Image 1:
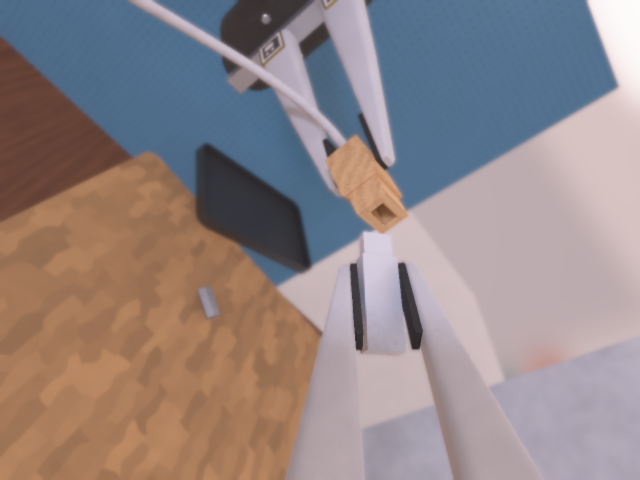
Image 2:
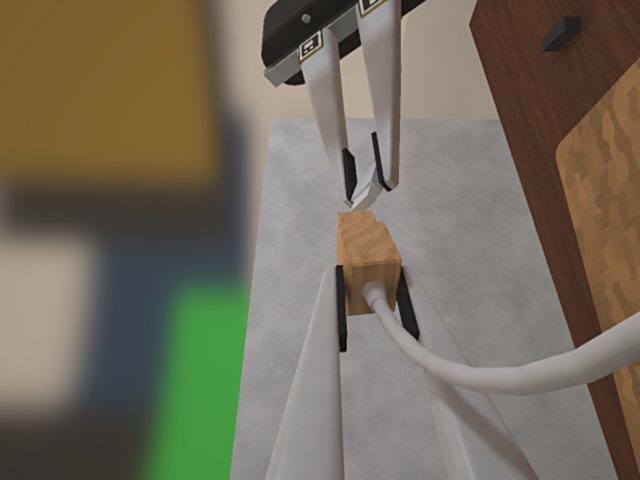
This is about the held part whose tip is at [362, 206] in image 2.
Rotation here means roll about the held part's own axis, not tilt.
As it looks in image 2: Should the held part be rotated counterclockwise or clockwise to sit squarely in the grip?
Clockwise

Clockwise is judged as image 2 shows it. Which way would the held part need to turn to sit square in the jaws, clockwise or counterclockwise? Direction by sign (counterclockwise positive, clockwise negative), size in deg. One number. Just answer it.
-18

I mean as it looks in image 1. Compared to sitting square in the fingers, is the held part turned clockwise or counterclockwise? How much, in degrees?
18° clockwise

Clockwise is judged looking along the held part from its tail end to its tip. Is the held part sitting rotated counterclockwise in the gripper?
No
